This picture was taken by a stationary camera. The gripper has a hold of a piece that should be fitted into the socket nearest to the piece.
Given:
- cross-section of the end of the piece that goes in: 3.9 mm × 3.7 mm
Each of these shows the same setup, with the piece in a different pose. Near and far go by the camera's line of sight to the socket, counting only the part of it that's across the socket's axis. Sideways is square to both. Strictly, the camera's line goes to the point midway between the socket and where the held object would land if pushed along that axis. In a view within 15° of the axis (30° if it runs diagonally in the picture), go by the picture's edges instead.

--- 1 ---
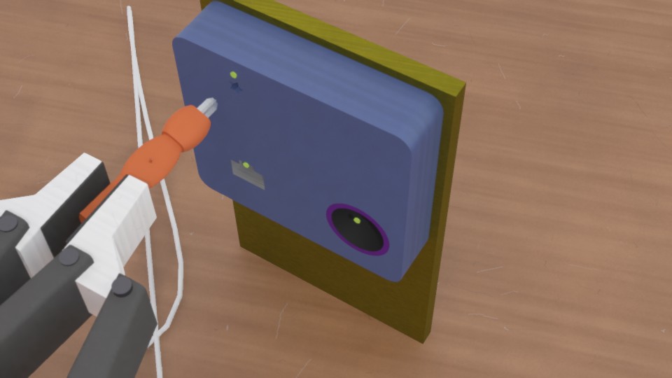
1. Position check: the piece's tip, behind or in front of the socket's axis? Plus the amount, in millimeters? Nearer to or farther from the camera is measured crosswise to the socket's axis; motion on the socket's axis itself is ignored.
2.4 mm in front
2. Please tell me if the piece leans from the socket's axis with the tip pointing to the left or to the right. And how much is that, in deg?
2° right
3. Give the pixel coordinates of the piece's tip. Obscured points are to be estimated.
(214,100)

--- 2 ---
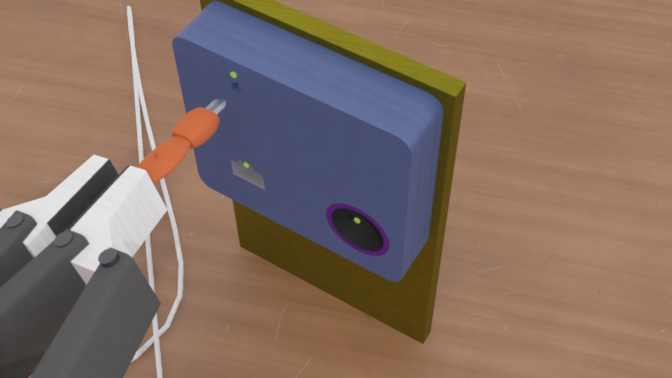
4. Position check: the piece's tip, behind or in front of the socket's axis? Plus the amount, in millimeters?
0.0 mm
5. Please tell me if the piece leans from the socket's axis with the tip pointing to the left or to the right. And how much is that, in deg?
3° right
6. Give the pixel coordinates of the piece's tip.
(223,100)

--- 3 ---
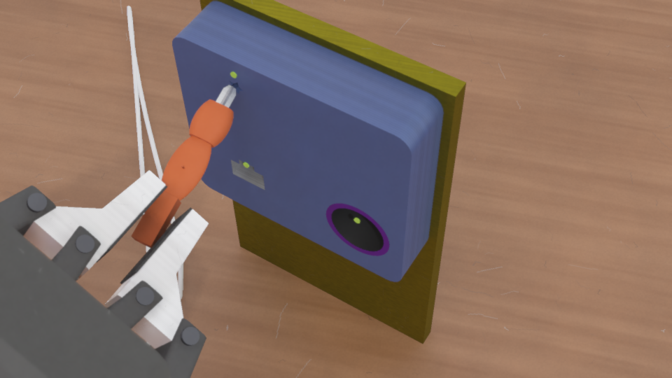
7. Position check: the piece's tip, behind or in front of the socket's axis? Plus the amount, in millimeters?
1.6 mm in front
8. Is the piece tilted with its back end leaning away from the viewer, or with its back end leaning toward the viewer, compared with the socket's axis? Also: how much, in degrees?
14° away
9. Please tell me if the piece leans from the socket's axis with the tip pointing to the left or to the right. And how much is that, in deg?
12° left
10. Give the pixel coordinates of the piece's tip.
(232,87)

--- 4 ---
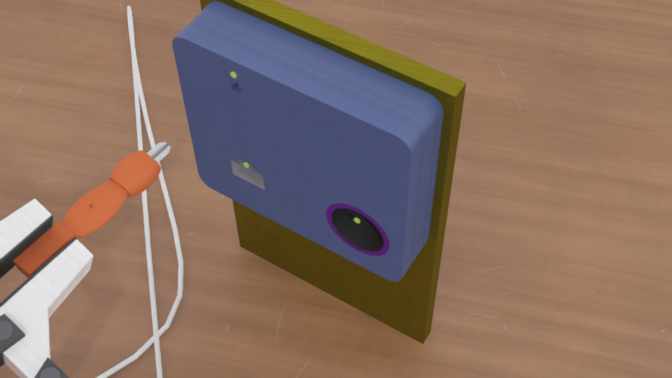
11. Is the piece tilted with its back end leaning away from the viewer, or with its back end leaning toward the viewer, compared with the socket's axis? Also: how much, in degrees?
6° away
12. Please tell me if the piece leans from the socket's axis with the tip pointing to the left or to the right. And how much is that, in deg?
5° right
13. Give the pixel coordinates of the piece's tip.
(167,145)

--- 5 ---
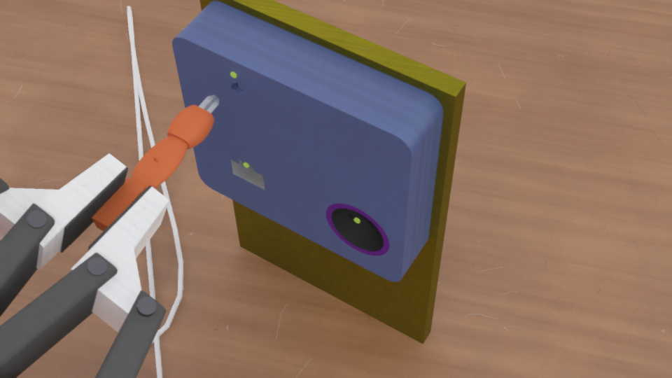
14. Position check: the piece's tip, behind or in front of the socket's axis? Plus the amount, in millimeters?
3.1 mm behind
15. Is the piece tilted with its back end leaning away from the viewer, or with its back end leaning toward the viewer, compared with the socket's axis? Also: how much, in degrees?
3° away
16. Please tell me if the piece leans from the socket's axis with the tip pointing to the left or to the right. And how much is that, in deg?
2° left
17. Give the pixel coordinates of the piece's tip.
(216,97)

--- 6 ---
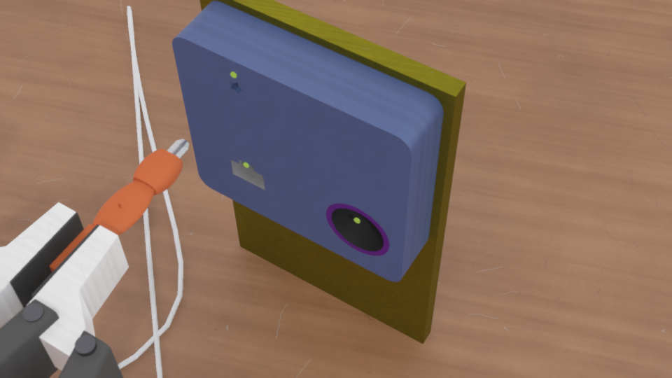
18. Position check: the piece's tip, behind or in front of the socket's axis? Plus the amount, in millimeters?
0.0 mm
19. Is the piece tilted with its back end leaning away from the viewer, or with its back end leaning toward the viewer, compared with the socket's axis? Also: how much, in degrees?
0°
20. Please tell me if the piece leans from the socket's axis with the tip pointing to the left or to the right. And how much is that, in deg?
0°
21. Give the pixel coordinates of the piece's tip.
(185,141)

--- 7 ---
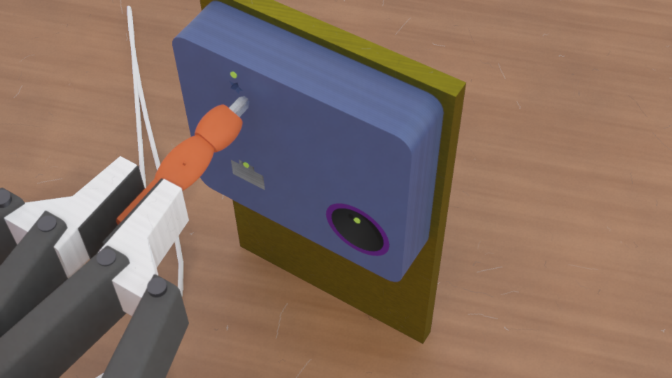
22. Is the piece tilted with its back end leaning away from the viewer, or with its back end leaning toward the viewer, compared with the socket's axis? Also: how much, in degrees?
8° away
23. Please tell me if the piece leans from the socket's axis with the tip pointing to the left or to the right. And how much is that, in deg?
1° right
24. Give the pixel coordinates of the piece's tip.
(246,98)

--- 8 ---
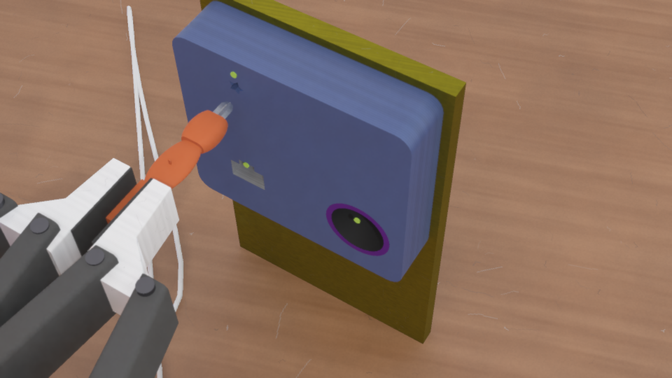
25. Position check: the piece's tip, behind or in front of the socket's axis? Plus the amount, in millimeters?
3.6 mm behind
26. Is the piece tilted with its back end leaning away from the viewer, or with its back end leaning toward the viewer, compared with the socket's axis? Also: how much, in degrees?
0°
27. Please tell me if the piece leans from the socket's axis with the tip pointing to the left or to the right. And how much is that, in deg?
0°
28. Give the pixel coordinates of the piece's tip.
(230,104)
